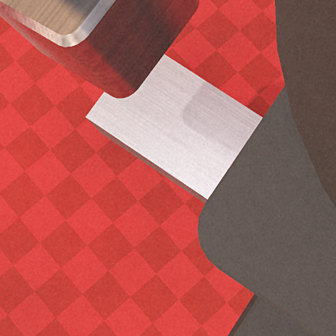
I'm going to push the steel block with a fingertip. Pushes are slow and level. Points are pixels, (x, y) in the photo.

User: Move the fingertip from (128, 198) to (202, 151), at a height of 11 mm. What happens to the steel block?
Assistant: It slides, and turns counterclockwise by about 30° (seen from above).
